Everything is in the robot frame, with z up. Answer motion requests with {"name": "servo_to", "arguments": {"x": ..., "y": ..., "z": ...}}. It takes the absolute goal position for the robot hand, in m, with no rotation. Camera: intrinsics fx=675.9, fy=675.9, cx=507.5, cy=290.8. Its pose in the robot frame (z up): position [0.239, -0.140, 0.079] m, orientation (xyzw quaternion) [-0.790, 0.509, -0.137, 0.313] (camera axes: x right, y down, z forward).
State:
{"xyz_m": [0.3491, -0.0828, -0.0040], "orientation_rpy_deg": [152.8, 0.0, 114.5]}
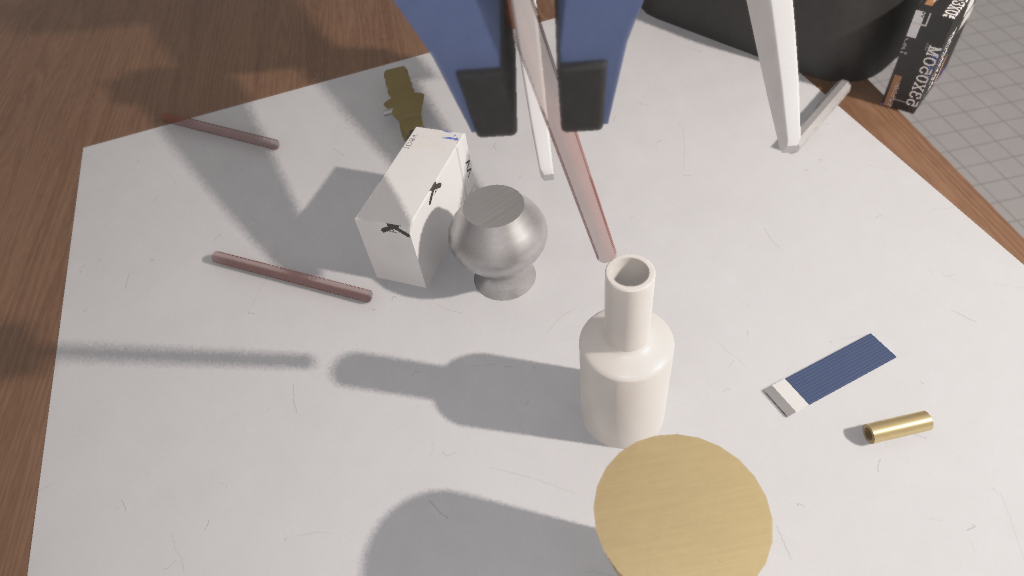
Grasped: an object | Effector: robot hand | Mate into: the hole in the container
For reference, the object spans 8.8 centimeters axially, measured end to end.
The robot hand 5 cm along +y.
{"name": "servo_to", "arguments": {"x": 0.3491, "y": -0.0328, "z": -0.0040}}
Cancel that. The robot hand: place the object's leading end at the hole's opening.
{"name": "servo_to", "arguments": {"x": 0.3504, "y": -0.0898, "z": -0.0103}}
